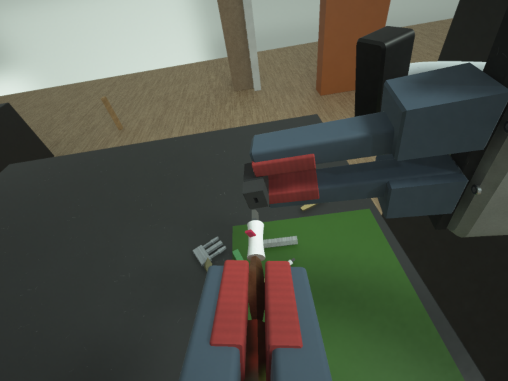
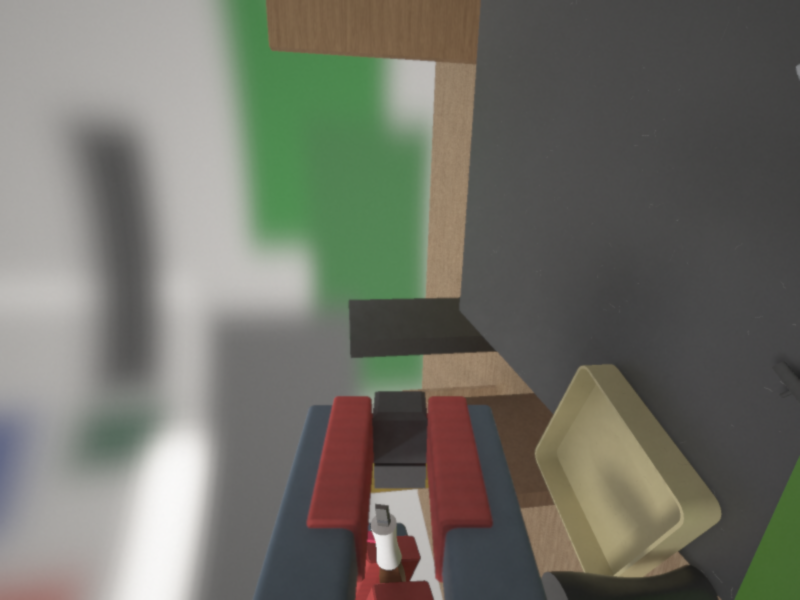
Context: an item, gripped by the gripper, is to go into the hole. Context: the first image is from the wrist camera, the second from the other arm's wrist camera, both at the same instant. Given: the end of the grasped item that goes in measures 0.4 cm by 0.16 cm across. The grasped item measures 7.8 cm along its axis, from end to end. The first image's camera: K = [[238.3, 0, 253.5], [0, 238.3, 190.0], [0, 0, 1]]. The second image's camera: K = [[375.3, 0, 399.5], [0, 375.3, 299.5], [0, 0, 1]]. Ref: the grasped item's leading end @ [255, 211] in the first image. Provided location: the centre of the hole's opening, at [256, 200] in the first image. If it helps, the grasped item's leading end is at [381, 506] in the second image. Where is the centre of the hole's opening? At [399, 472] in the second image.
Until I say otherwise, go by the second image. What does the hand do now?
Tilt the item's tail end 5° left, pivoting on its tip. Turn it 11° clockwise, as seen from its tail end. Shift the item 5 mm right and 1 mm away from the camera. Then slide it straight in.

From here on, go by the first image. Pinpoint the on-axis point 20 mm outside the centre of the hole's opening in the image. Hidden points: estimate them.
[255, 233]

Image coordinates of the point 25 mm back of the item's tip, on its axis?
[256, 265]

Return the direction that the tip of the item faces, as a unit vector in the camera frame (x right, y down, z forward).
[-0.01, -0.77, 0.63]

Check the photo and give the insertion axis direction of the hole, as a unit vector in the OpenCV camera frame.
[0.02, -0.72, 0.70]

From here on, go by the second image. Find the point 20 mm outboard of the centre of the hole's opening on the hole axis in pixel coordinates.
[399, 522]

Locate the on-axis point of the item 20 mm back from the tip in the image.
[388, 552]

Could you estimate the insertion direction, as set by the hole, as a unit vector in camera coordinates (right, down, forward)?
[0.00, -0.91, -0.40]

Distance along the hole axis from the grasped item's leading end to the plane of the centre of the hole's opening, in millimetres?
12 mm

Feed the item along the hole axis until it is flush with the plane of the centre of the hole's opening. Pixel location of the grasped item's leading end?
[380, 476]

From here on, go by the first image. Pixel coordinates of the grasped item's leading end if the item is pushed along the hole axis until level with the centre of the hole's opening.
[255, 192]
